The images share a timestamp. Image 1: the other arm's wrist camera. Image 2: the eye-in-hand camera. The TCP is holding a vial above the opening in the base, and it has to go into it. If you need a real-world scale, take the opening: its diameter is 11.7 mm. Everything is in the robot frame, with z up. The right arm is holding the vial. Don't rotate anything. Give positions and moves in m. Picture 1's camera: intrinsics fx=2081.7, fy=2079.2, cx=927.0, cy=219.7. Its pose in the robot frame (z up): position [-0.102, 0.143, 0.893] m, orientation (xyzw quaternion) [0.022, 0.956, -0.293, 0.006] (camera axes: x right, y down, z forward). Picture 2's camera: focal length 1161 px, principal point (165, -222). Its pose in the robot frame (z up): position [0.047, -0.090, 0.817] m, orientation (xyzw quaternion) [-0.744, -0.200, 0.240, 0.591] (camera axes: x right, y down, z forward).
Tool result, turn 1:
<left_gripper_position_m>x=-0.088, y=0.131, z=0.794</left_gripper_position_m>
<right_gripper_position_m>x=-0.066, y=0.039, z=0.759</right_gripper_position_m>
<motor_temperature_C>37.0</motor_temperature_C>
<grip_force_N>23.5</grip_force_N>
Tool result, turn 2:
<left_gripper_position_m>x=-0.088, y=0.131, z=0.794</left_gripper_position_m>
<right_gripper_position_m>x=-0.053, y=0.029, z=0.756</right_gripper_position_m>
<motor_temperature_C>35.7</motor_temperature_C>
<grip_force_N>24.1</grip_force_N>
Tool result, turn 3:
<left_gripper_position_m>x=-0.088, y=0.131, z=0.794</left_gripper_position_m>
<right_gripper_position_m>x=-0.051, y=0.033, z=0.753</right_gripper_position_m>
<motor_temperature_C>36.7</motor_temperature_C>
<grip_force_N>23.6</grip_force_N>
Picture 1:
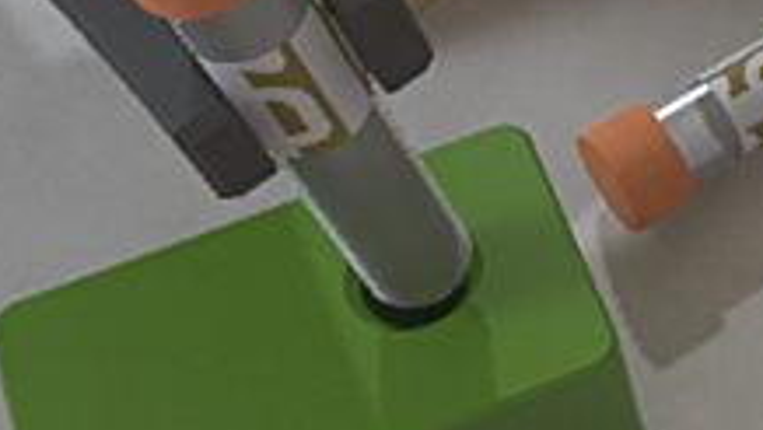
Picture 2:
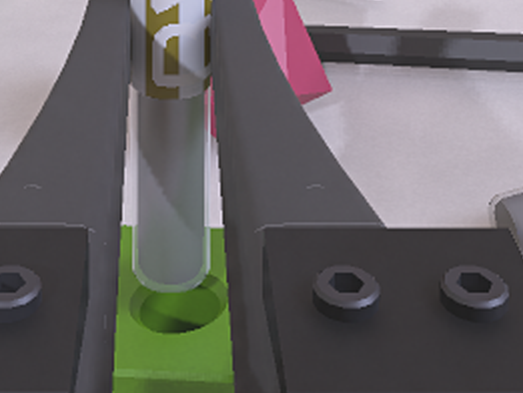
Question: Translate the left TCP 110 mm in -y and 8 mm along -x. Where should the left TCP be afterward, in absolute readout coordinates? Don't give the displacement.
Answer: x=-0.096, y=0.021, z=0.794
